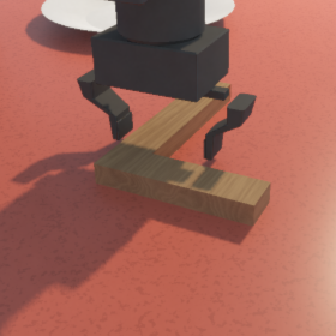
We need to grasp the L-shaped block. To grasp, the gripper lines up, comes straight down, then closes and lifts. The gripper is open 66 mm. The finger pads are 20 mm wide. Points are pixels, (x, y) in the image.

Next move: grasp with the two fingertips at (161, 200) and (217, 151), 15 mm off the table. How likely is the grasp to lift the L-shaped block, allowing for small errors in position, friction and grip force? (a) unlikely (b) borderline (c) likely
b
